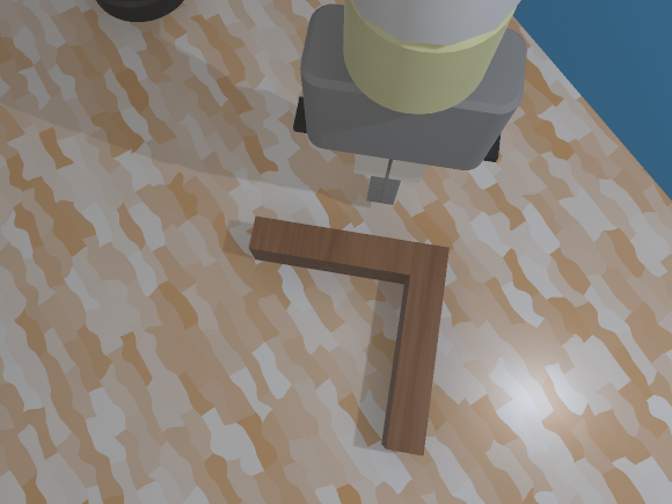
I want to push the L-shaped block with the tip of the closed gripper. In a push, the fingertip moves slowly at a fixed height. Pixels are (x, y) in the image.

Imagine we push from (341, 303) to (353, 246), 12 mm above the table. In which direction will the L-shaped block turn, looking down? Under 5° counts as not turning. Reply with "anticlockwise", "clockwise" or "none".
clockwise
